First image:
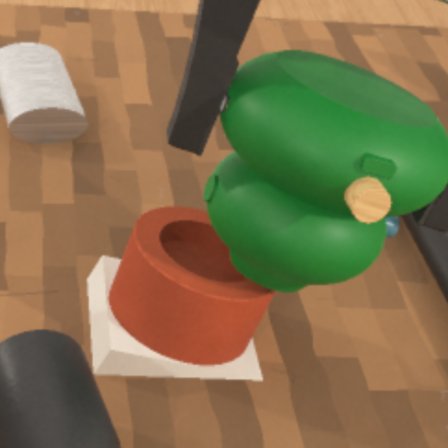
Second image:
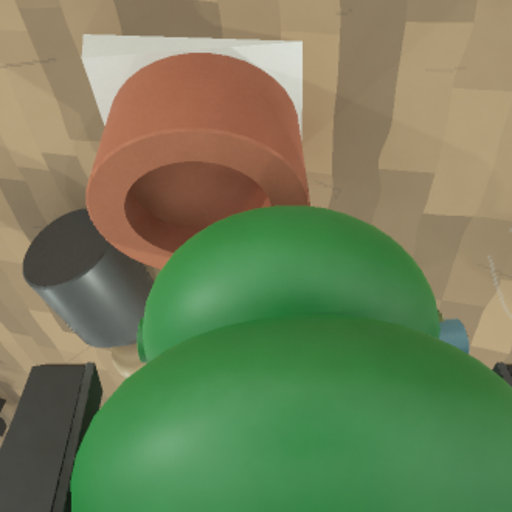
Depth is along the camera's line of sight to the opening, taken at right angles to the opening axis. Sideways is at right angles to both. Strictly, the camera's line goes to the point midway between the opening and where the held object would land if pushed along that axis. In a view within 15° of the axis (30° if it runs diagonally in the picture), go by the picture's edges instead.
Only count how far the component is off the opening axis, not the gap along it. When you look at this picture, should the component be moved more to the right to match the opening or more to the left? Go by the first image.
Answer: left

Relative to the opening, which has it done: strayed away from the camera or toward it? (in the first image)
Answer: toward

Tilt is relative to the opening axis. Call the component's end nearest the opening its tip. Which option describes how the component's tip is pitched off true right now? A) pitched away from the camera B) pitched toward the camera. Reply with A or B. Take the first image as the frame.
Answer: B

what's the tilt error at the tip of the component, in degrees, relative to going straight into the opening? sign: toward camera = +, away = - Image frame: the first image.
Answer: +5.5°
